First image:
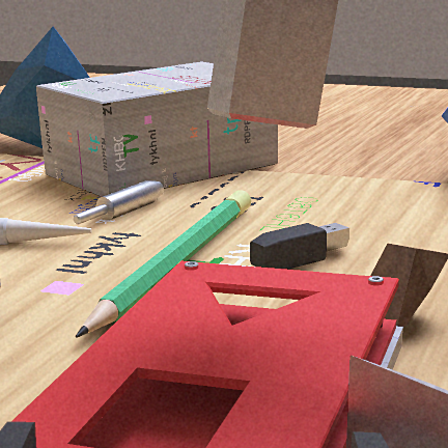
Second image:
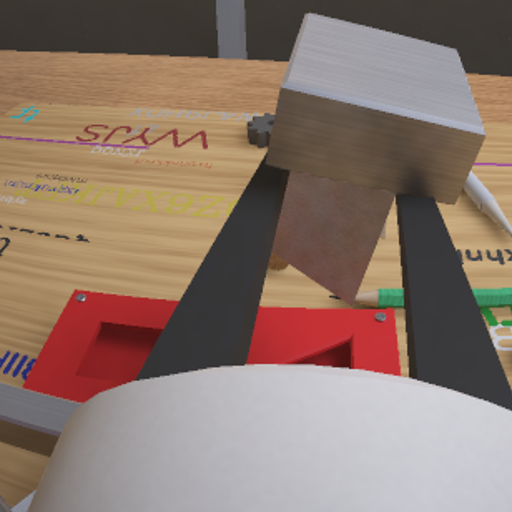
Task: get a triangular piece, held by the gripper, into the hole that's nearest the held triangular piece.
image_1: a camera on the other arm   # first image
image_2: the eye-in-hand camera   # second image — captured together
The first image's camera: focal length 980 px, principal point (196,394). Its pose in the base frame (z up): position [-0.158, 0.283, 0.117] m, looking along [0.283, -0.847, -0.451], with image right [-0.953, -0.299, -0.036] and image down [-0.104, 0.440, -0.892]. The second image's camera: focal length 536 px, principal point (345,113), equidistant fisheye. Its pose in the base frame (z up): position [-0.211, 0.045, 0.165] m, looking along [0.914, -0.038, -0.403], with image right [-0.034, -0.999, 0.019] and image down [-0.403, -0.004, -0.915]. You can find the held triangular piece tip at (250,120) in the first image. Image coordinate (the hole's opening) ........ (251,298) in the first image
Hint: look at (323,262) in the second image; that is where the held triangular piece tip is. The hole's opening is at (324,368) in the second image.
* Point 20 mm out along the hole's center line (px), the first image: (251,226)
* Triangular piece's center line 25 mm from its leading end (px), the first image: (266,12)
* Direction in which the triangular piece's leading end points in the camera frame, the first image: [-0.14, 0.95, 0.29]
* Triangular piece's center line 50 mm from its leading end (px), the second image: (370,111)
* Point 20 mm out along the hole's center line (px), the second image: (324,328)
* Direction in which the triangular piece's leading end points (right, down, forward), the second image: [-0.24, 0.84, 0.49]
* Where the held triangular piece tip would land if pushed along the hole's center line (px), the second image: (324,368)
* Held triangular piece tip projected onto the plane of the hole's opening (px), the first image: (252,299)
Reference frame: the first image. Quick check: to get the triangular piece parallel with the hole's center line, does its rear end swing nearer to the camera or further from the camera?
Nearer
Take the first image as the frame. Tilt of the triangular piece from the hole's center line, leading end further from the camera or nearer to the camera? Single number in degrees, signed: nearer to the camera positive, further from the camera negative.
+10
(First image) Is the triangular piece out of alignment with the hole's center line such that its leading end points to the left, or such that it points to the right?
Left
